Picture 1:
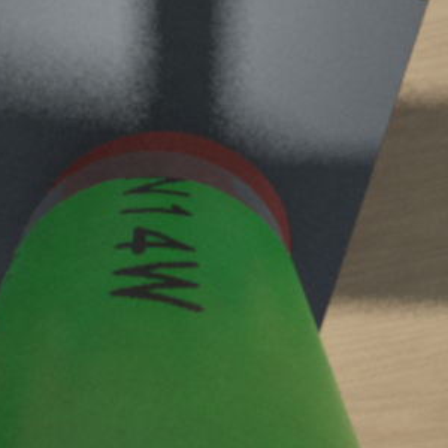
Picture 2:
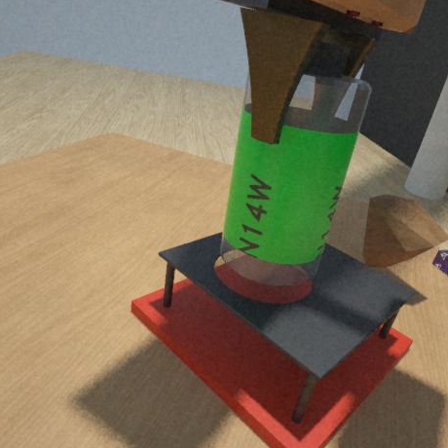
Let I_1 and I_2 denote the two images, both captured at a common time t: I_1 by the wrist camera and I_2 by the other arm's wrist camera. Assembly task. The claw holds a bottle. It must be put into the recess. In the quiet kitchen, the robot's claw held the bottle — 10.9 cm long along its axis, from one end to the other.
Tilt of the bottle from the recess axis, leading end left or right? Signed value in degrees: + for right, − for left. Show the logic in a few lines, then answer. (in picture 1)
Leading end at (152, 272)
30 mm back along its center line: (150, 370)
If it were straight, that would be at (151, 366)
The difference has a component of 0.8 px left
At about 6.19 px/mm, that's 0.8 / 6.19 = 0.1 mm
Its tail end leans asin(0.1 / 30) = 0° that way
Answer: 0

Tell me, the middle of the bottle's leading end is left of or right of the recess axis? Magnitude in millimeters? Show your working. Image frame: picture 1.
Leading end at (152, 272), recess at (161, 256)
Gap along the axis ≈ 7.2 mm
Pushed straight in, it lands at (152, 255)
Its miss has a component of 8.9 px left
Scale that way ≈ 4.65 px/mm
Offset = 8.9 / 4.65 = 1.9 mm
Answer: Left, 1.9 mm

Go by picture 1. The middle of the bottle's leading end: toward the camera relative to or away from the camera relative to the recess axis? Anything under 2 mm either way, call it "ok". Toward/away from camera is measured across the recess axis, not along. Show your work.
Picture 1: leading end at (152, 272), recess at (161, 256)
Picture 2: leading end at (268, 259), recess at (263, 271)
Let g be the gap along the axis, d the offset away from picture 1's camera, and s the offset to the right in picture 1
s ≈ -1.9 mm
In picture 1 it looks 3.3 mm out along the axis: 0.47 g + 0.88 d + 0.01 s = 3.3
In picture 2 it looks 7.0 mm out along the axis: 0.85 g + 0.19 d - 0.5 s = 7.0
Solving: g = 7.1 mm, d = 0.0 mm
Answer: ok

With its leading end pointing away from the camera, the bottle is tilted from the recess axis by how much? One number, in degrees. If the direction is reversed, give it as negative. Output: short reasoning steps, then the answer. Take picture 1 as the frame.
Leading end at (152, 272)
30 mm back along its center line: (150, 370)
If it were straight, that would be at (151, 366)
The difference has a component of 3.4 px away from the camera
At about 5.32 px/mm, that's 3.4 / 5.32 = 0.6 mm
Its tail end leans asin(0.6 / 30) = 1° that way, so its leading end points toward the camera
Answer: -1
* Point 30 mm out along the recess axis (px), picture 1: (162, 340)
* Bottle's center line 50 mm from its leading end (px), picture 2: (287, 174)
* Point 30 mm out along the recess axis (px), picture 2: (275, 224)
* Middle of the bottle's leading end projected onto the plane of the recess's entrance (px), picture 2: (265, 270)

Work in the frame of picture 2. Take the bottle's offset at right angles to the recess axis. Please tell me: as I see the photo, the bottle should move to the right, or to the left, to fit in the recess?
To the left

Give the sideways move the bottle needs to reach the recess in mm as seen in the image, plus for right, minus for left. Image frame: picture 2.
-0.7 mm
